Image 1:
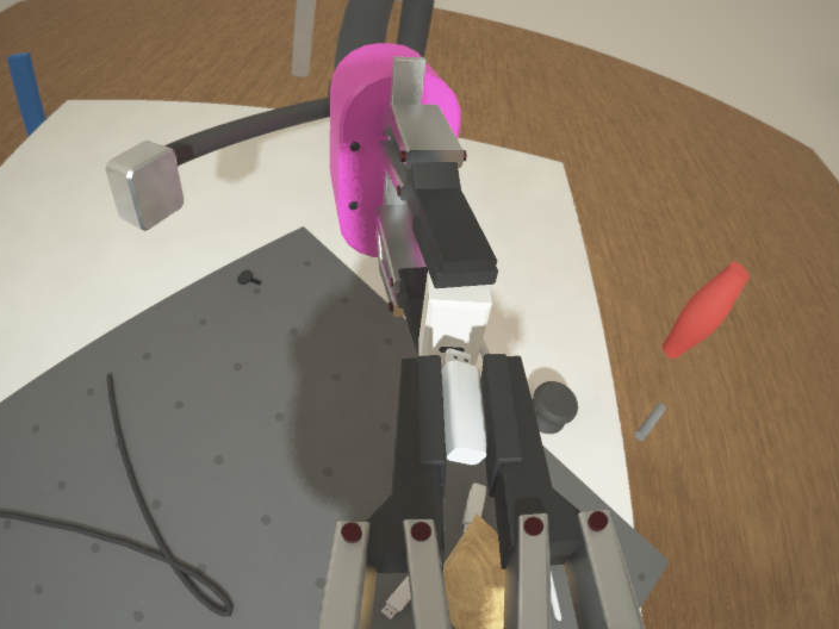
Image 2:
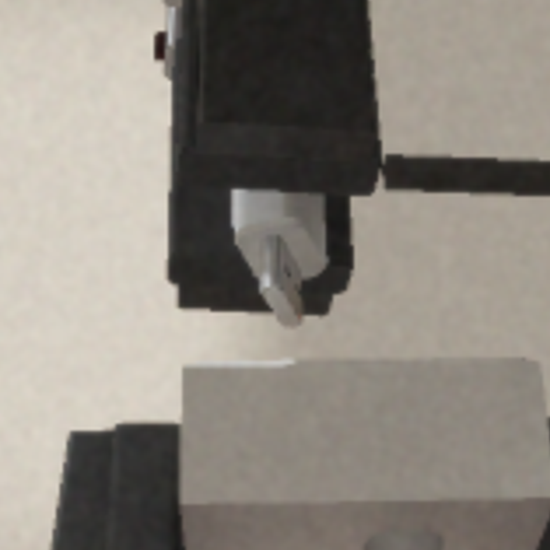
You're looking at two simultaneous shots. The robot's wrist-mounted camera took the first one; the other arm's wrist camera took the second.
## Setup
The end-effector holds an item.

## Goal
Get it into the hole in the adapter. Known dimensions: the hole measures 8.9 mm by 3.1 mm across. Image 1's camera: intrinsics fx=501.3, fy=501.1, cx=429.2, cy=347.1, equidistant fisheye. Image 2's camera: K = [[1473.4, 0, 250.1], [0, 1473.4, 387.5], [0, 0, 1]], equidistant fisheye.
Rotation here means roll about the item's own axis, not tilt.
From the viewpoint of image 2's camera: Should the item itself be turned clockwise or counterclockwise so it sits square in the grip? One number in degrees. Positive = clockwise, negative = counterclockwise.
+25
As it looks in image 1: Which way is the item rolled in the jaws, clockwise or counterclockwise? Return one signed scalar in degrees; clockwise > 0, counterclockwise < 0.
+25
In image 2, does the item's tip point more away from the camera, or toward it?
Toward
